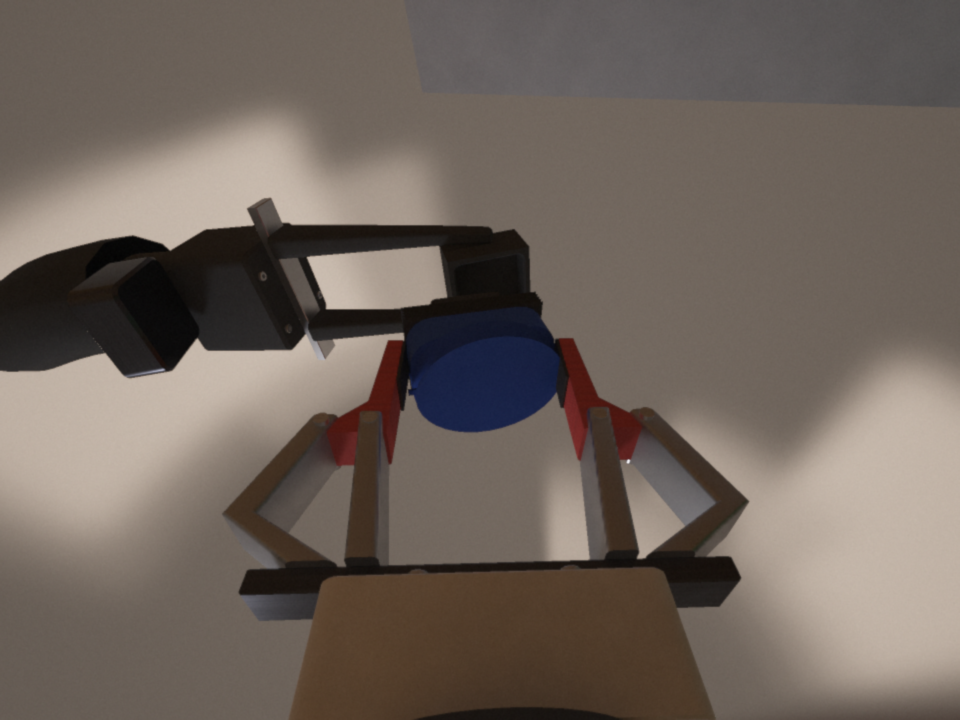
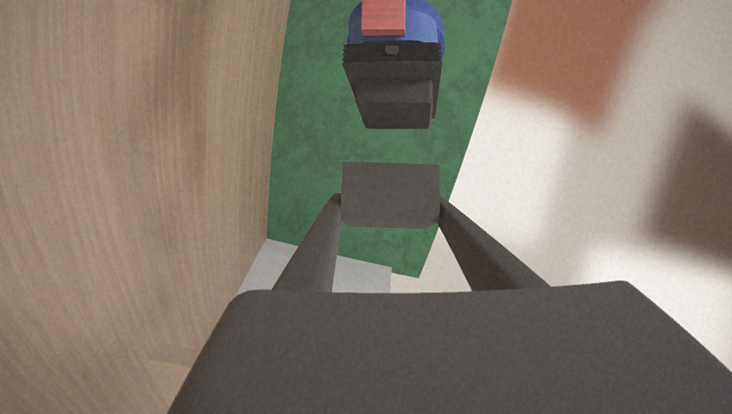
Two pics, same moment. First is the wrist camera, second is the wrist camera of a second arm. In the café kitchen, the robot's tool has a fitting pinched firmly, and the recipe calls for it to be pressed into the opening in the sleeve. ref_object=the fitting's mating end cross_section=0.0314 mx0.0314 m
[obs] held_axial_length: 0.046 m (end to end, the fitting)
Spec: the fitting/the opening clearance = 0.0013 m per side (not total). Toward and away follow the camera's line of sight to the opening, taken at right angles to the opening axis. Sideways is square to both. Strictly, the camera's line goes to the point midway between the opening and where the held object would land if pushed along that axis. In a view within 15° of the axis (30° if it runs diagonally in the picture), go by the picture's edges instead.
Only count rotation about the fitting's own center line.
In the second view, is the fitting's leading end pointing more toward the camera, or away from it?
toward
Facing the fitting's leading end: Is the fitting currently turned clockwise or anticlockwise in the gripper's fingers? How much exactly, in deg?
clockwise, 0.2°
